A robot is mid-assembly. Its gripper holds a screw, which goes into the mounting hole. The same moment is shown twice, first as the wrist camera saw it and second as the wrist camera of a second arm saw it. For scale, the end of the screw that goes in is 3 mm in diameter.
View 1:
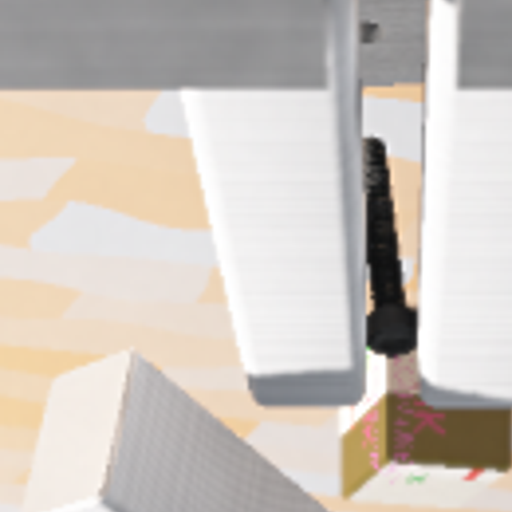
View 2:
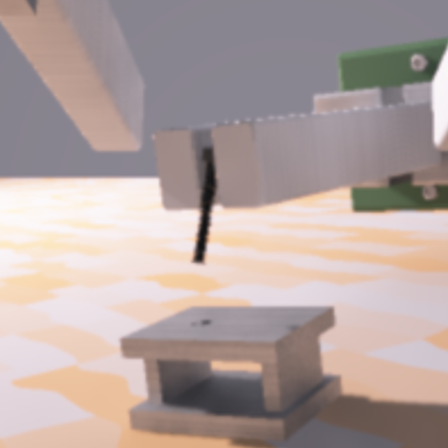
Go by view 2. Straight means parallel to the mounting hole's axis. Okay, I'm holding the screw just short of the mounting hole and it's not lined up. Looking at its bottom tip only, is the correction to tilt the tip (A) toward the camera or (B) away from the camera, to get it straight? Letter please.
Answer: B

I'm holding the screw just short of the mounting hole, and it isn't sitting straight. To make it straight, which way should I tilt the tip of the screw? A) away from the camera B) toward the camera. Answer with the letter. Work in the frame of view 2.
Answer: A

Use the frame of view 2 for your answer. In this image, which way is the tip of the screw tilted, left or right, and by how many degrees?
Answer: Left, 15 degrees

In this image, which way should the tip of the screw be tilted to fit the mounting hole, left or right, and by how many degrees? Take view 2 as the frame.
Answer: Right, 15 degrees
